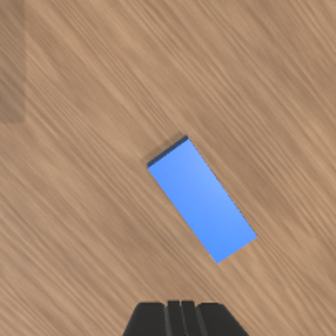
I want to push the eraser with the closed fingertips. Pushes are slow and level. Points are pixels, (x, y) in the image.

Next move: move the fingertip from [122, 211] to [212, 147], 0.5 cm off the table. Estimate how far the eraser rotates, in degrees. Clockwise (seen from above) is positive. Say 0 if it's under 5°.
60

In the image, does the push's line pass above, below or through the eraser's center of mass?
Above it

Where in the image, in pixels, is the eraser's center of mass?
[201, 200]

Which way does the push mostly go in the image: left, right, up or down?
right
